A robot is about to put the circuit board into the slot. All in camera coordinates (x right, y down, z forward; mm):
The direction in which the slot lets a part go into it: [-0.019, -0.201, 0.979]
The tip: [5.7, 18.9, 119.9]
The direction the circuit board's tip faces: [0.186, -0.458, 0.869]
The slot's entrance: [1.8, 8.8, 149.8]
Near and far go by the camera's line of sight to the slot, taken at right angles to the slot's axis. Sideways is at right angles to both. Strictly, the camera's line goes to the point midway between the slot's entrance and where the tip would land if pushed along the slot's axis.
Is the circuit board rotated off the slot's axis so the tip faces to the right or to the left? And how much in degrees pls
right, 14.1°

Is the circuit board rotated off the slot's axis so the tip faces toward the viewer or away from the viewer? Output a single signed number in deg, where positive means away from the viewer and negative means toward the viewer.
-14.3

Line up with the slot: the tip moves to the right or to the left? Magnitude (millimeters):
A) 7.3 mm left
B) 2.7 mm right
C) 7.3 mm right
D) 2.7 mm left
D

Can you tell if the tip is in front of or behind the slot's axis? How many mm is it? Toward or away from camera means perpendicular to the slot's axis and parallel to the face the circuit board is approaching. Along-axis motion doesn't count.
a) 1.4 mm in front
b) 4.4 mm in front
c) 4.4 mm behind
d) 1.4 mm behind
c
